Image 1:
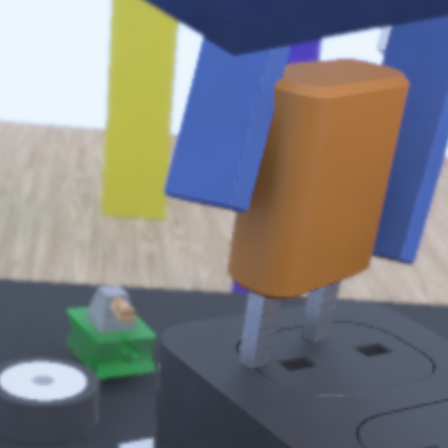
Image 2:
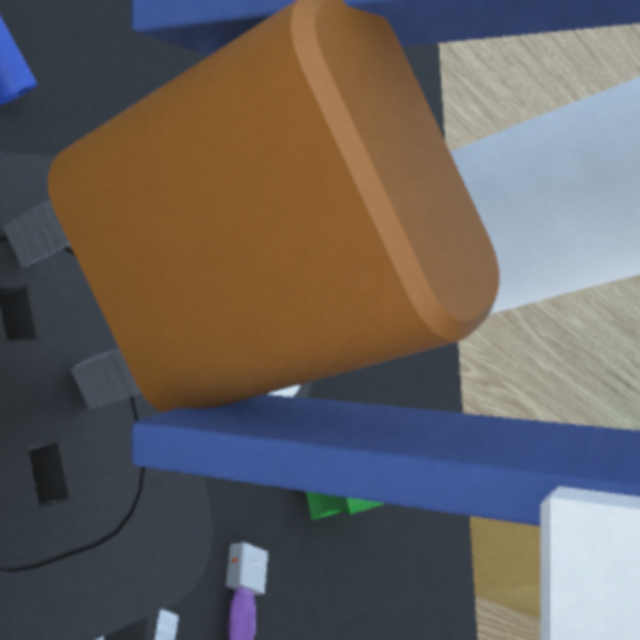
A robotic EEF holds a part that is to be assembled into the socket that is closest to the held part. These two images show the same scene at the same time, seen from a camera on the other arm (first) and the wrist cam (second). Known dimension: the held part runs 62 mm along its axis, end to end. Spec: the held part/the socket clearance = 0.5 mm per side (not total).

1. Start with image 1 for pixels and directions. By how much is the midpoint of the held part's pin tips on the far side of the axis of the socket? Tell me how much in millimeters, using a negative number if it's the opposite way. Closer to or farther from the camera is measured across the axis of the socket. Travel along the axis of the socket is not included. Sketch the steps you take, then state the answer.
Image 1: tip at [285, 350], socket at [336, 356]
Image 2: tip at [54, 313], socket at [34, 391]
Let g be the gap along the axis, d the offset away from image 1's camera, and s the offset to the right in image 1
s ≈ -11.6 mm
In image 1 it looks -0.5 mm out along the axis: 0.92 g + 0.39 d + 0.01 s = -0.5
In image 2 it looks -9.4 mm across the axis (down is positive): 0.73 d + 0.68 s = -9.4
Solving: g = 0.5 mm, d = -2.1 mm
Answer: -2.1
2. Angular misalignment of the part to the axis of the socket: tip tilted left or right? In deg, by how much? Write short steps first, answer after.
Tip at [285, 350]
50 mm back along its center line: [324, 132]
If it were straight, that would be at [315, 128]
The difference has a component of 10.5 px right
At about 4.9 px/mm, that's 10.5 / 4.9 = 2.1 mm
Its rear end leans asin(2.1 / 50) = 2° that way, so its tip points left
Answer: left, 2°
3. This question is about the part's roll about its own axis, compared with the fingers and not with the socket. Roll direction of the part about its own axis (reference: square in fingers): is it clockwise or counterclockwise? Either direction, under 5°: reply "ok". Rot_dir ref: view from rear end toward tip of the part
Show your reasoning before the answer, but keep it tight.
Across its tip, its midline runs from [278, 347] to [292, 354]
Square in the fingers, that would run from [280, 346] to [290, 354]
So it's rolled about 18° counterclockwise
Answer: counterclockwise
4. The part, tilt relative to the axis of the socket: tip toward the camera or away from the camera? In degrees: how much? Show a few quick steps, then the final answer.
If it were straight, the part would be seen about 67° from end-on
It's seen about 64° from end-on
Its rear end leans 67 - 64 = 3° toward the camera, so its tip points away from the camera
Answer: away, 3°
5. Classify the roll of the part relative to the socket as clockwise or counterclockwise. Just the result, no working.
counterclockwise
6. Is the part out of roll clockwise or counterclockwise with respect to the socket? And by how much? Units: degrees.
counterclockwise, 16°
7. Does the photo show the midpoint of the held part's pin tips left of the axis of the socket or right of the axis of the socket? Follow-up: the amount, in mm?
left, 11.6 mm
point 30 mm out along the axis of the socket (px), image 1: [356, 229]
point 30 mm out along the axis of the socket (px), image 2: [191, 338]
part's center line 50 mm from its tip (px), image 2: [319, 195]
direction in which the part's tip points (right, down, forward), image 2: [-0.70, 0.31, 0.65]
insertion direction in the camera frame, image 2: [-0.74, 0.31, 0.60]
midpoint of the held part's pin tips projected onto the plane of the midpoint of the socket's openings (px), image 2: [52, 314]
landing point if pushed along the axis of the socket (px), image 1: [285, 352]
